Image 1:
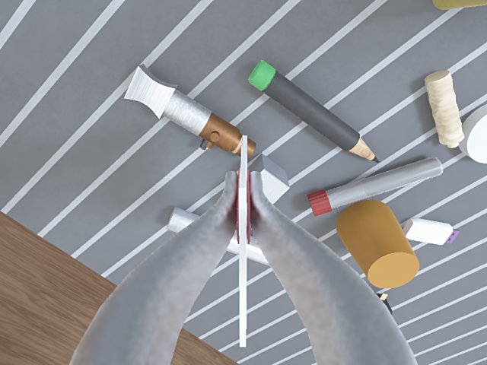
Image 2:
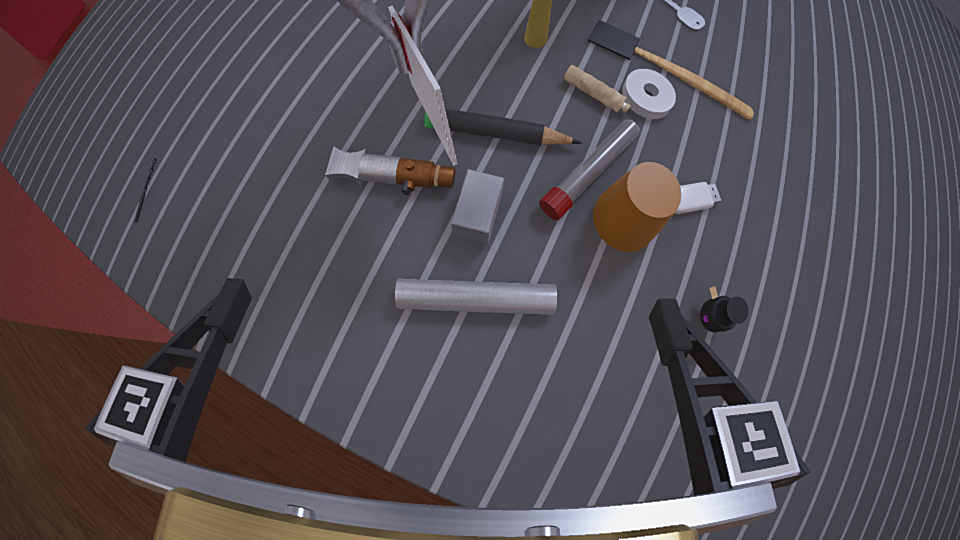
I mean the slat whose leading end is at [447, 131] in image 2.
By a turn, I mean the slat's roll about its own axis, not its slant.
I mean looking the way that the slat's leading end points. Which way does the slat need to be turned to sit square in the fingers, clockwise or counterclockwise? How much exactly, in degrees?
counterclockwise, 0.8°

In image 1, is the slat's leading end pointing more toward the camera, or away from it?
away
